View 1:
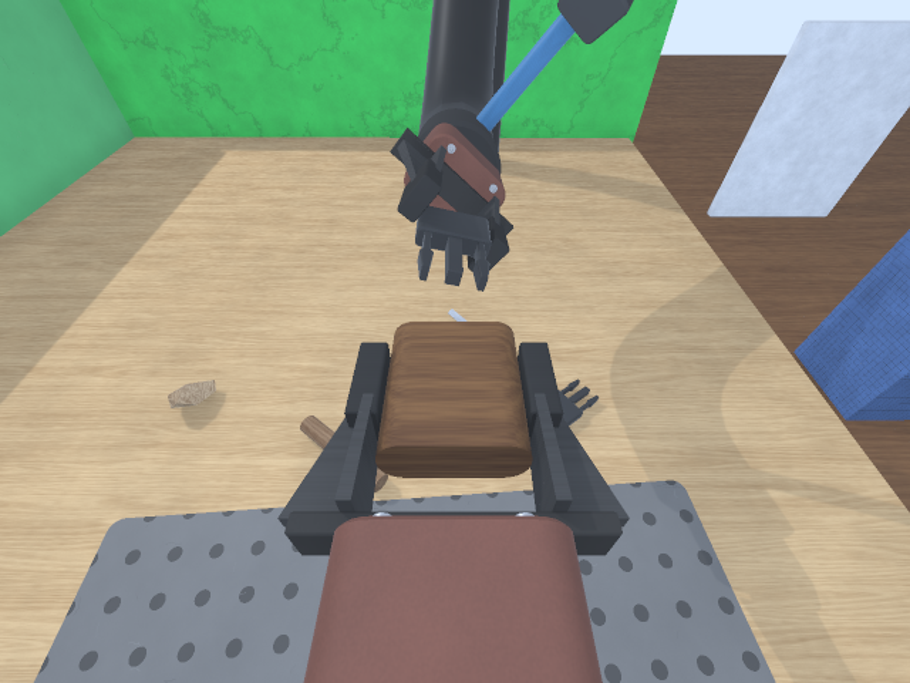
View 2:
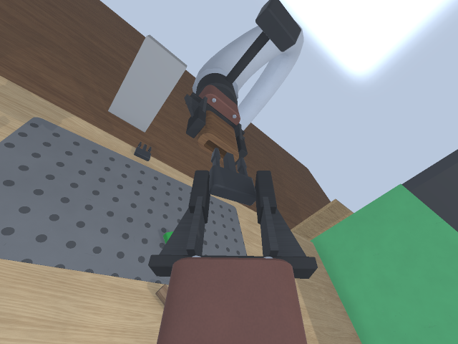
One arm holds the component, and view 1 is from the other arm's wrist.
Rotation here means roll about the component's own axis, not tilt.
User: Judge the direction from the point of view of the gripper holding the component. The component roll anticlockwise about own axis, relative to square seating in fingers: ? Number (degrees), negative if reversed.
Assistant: -28
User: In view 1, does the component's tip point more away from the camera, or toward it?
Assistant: Toward
